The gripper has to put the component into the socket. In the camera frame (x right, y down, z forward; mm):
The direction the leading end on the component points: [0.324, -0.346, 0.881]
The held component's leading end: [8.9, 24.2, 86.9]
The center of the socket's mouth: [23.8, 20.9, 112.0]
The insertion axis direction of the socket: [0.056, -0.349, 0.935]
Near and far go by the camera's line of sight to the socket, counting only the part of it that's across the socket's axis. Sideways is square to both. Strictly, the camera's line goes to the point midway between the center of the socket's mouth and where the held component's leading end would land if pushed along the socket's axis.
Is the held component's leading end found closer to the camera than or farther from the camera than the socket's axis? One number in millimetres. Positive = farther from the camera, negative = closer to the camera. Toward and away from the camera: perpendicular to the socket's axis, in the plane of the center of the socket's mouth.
-8.3

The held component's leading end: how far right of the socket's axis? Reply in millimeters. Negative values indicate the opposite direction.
-12.1

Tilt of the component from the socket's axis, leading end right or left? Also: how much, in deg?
right, 16 deg
